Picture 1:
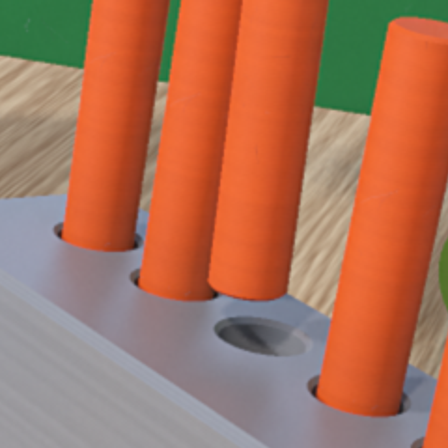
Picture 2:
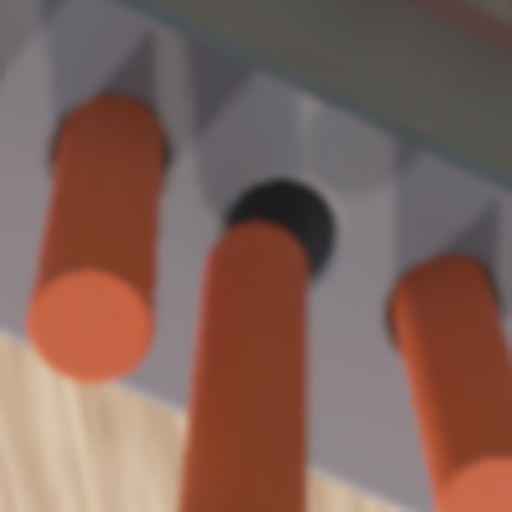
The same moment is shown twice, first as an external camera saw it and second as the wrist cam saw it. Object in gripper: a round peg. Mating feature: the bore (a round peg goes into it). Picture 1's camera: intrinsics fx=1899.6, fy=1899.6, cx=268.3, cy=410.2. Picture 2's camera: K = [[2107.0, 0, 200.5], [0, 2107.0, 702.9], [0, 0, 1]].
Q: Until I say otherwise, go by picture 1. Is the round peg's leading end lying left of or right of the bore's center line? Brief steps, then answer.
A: Leading end at [247, 288], bore at [263, 336]
Gap along the axis ≈ 5.7 mm
Pushed straight in, it lands at [239, 332]
Its miss has a component of 23.6 px left
Scale that way ≈ 8.3 px/mm
Offset = 23.6 / 8.3 = 2.8 mm
Final answer: left
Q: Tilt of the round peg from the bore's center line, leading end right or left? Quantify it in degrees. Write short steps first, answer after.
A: Leading end at [247, 288]
30 mm back along its center line: [280, 39]
If it were straight, that would be at [291, 41]
The difference has a component of 10.9 px left
At about 8.85 px/mm, that's 10.9 / 8.85 = 1.2 mm
Its back end leans asin(1.2 / 30) = 2° that way, so its leading end points right
Final answer: 2 deg right
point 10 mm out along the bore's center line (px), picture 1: [277, 258]
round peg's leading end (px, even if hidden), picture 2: [256, 271]
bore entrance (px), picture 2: [281, 236]
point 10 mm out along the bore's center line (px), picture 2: [285, 273]
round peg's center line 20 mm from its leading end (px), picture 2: [251, 355]
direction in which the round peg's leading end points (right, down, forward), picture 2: [0.04, -0.52, 0.85]
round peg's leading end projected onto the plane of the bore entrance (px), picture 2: [254, 250]
